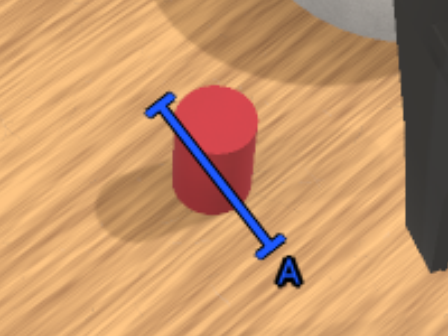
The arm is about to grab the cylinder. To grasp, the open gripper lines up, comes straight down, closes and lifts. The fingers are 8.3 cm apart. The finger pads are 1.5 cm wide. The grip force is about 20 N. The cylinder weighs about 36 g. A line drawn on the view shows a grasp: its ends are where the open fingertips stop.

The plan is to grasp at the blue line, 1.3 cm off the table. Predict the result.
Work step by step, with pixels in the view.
Open fingertips: [160, 105] and [270, 246]
Way in: clear.
The fingers overlap it by 3.3 cm from their tips.
Width at the pads: 3.3 cm
Once gripped, the pads press on it head-on.
Weight: about 36 g
Center of mass: [213, 151], 0.2 cm horizontally from the middle of where it's gripped
The pads can hold that.
Answer: It's held firmly, and lifts cleanly.
